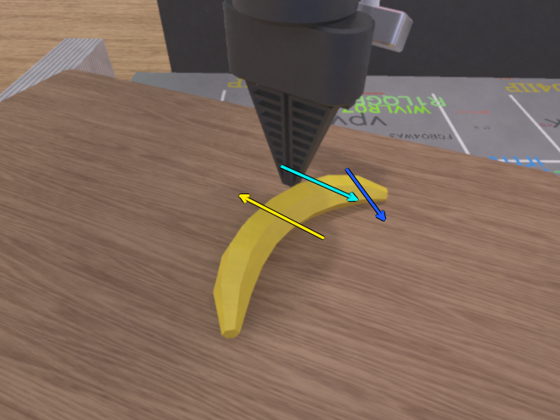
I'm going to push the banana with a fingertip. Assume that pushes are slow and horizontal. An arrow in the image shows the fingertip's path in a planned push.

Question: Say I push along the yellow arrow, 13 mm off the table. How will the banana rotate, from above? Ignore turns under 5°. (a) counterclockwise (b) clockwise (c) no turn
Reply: a
